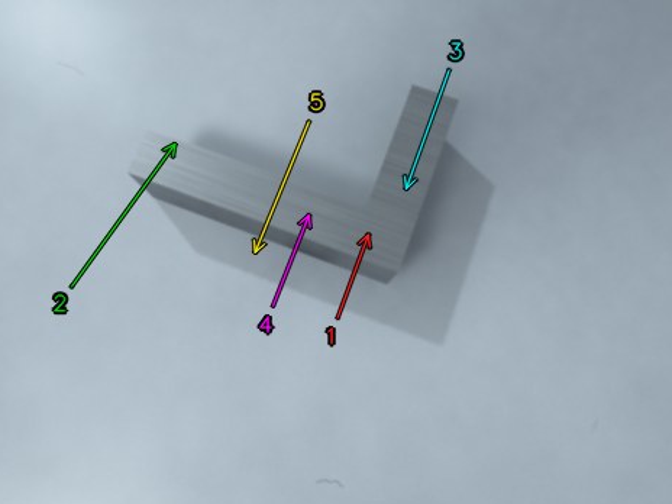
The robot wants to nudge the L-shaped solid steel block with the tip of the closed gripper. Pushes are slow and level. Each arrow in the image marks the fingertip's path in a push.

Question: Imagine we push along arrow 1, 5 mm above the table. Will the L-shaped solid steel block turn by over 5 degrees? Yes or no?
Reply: Yes
